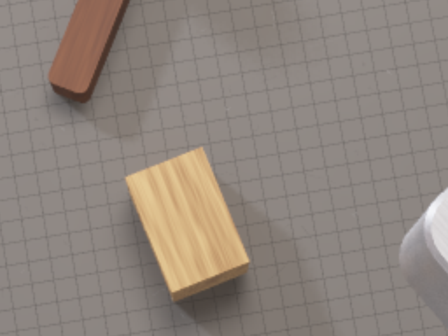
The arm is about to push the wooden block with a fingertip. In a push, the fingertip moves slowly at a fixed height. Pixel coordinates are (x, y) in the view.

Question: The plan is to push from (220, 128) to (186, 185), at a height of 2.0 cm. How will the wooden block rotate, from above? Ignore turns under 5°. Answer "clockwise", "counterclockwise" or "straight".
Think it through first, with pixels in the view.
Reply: In the view, it goes mostly down.
The center of mass is at (187, 226).
The push's line passes left of the center of mass.
Pushing down, left of the center of mass, turns it counterclockwise.
Answer: counterclockwise
